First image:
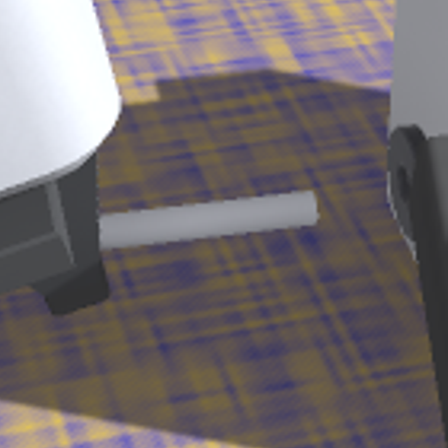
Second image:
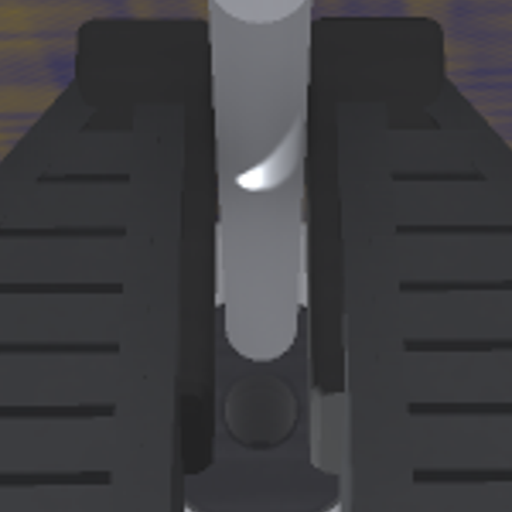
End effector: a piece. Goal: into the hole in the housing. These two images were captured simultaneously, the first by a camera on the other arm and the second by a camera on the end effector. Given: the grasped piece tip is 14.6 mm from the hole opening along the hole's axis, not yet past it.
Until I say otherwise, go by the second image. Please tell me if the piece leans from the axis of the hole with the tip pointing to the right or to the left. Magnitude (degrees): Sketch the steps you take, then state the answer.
Tip at (261, 324)
50 mm back along its center line: (260, 85)
If it were straight, that would be at (260, 85)
The difference has a component of 0.0 px to the left
At about 17.62 px/mm, that's 0.0 / 17.62 = 0.0 mm
Its tail end leans asin(0.0 / 50) = 0° that way
Answer: 0°
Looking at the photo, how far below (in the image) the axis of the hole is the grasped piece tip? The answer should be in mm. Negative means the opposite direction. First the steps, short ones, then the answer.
Tip at (261, 324), hole at (260, 408)
Gap along the axis ≈ 14.6 mm
Pushed straight in, it lands at (261, 373)
Its miss has a component of 34.6 px toward the top of the picture
Scale that way ≈ 12.53 px/mm
Offset = 34.6 / 12.53 = 2.8 mm
Answer: -2.8
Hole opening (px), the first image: (403, 183)
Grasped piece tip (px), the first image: (313, 207)
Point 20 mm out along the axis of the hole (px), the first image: (280, 197)
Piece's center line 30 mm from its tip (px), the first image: (127, 229)
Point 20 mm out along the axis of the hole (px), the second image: (260, 342)
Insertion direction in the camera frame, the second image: [-0.01, 0.49, 0.87]
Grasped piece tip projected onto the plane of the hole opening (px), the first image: (402, 197)
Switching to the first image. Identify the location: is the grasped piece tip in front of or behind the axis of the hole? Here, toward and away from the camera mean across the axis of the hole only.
Behind
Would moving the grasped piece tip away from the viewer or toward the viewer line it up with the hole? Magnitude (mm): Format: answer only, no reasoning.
Toward, 1.8 mm
